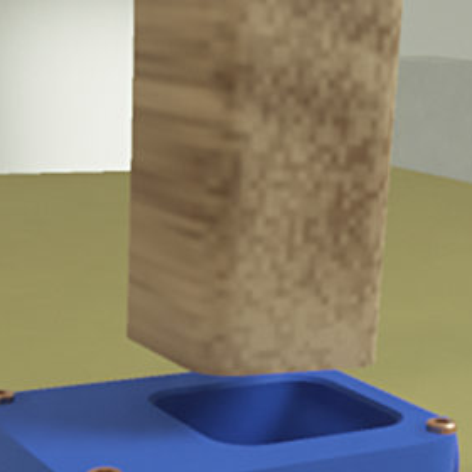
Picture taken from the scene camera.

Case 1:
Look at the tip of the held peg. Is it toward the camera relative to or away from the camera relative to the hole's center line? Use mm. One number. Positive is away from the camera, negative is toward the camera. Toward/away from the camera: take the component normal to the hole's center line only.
0
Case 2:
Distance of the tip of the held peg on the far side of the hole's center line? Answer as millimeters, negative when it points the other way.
0
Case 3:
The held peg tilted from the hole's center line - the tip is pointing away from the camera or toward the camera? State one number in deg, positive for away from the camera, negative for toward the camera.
-1
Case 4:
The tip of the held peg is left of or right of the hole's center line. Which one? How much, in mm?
5 mm left
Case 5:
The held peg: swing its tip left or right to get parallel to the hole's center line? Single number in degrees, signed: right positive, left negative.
2
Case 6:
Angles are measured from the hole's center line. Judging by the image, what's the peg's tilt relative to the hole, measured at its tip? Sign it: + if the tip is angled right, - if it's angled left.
-2°
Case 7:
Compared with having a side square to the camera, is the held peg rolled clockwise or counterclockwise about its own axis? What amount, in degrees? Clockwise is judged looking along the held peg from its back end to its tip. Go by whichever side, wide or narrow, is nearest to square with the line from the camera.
29 deg counterclockwise
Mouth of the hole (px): (274, 407)
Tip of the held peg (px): (249, 348)
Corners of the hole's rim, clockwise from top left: (139, 393), (311, 373), (414, 421), (230, 448)
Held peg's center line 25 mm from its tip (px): (256, 220)
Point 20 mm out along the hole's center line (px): (276, 309)
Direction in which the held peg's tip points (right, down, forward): [-0.08, 0.94, 0.32]
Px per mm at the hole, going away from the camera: 1.4
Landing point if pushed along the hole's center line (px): (249, 406)
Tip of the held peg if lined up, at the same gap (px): (275, 349)
